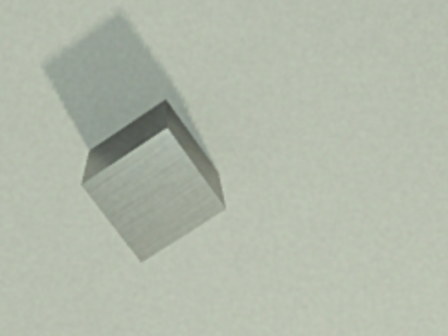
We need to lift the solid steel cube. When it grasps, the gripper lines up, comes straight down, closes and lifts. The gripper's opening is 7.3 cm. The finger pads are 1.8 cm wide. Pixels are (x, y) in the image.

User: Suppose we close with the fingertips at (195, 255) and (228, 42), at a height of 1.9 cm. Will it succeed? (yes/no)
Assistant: no
